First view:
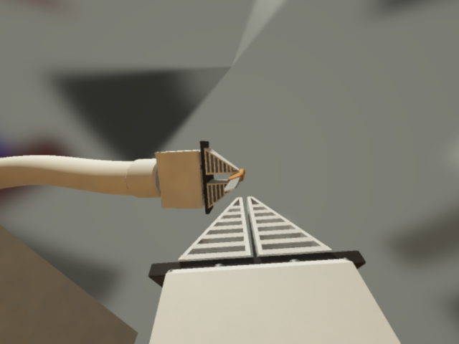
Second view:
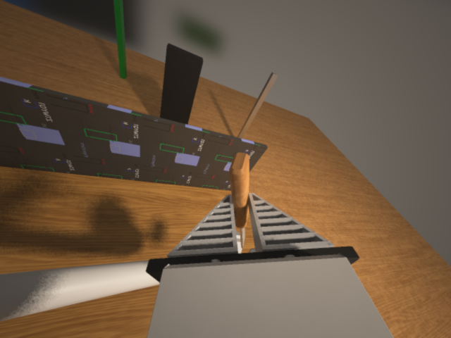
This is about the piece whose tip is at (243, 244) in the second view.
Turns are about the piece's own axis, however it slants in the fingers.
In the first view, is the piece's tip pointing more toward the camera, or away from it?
Toward
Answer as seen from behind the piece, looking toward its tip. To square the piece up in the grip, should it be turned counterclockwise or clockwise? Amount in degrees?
Counterclockwise, 17 degrees
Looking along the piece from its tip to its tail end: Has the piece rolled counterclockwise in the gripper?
Yes
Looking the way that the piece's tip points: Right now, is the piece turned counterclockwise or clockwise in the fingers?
Clockwise
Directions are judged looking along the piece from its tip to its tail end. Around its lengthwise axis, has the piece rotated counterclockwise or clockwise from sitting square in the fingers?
Counterclockwise
